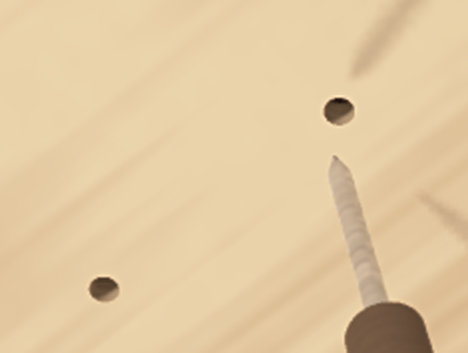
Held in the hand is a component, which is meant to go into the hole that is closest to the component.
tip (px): (334, 156)
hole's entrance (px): (339, 111)
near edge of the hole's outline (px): (339, 97)
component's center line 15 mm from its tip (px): (359, 243)
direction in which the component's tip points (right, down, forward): [-0.24, -0.50, 0.83]
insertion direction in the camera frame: [-0.08, -0.48, 0.87]
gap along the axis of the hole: 7.4 mm
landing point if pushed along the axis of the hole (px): (335, 119)
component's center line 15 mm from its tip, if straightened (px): (330, 240)
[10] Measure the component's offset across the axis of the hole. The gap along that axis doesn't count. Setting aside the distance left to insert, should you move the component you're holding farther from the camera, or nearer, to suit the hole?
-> Nearer
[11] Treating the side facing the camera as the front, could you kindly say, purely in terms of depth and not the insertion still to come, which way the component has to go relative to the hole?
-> Toward the front
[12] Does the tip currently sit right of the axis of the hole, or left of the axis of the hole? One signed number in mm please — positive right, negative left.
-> -0.3
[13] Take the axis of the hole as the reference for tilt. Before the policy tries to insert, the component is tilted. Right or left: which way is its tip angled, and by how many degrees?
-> Left, 10 degrees
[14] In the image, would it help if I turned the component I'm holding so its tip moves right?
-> Yes
